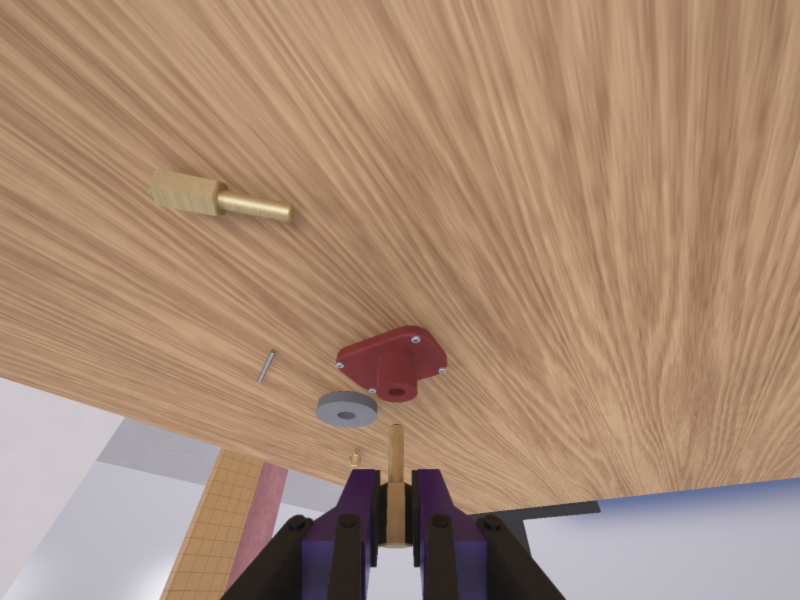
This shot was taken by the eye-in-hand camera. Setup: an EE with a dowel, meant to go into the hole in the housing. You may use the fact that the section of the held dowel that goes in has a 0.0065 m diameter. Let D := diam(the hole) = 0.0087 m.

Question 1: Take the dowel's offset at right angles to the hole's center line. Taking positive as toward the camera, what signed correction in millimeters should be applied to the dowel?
-4.2 mm
